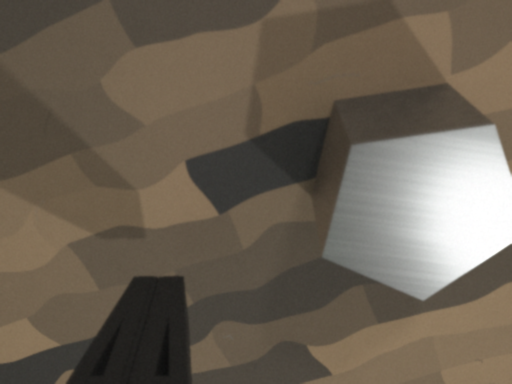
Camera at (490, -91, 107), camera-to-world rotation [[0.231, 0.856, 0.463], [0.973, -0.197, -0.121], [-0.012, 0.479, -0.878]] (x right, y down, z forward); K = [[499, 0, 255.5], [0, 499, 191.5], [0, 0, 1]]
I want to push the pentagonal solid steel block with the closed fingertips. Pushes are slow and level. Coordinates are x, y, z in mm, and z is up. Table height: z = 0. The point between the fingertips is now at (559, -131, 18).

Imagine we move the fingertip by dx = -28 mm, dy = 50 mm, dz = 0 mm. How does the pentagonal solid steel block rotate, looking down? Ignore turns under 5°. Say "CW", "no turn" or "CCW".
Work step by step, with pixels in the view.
The push goes from (162, 298) to (364, 145).
In the view, it goes mostly right.
The center of mass is at (406, 186). Projected to the push's height, it's at (413, 199).
The push's line passes above the center of mass.
Pushing right, above the center of mass, turns it clockwise.
Answer: CW

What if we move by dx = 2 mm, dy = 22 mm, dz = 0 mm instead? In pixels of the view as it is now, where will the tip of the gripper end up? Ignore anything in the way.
(256, 290)
